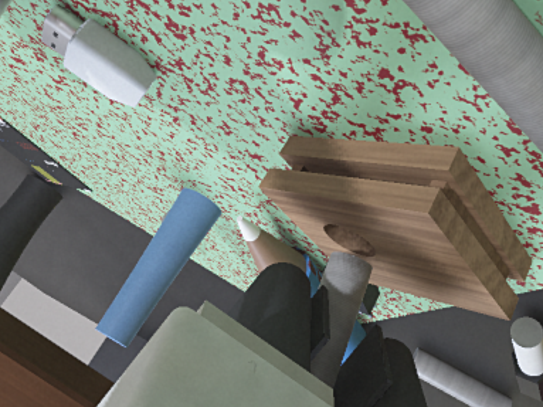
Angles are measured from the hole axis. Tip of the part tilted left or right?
Left
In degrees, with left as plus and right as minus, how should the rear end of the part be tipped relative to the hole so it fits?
+8°
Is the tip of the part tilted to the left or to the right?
The tip is tilted to the left.
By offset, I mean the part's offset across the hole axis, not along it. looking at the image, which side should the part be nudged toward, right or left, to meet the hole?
left
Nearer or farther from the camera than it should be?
farther
